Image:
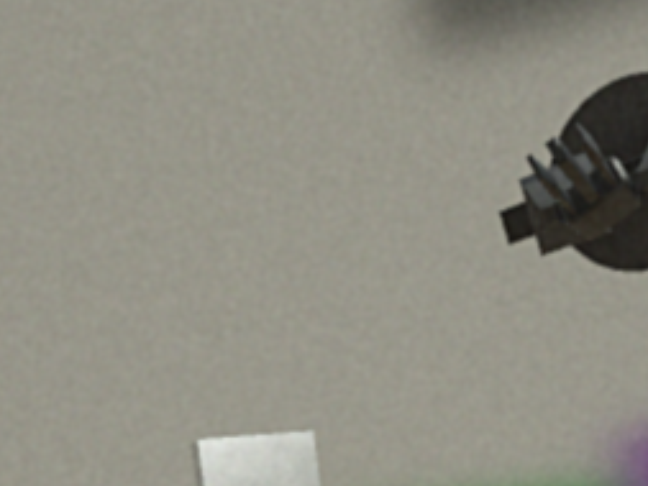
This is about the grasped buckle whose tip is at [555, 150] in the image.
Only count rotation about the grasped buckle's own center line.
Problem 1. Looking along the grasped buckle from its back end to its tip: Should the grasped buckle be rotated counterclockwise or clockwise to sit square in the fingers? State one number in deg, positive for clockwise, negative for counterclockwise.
-18
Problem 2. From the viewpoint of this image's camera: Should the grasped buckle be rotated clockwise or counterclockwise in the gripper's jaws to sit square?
Clockwise
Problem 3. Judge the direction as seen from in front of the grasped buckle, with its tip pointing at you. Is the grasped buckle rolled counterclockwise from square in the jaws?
Yes
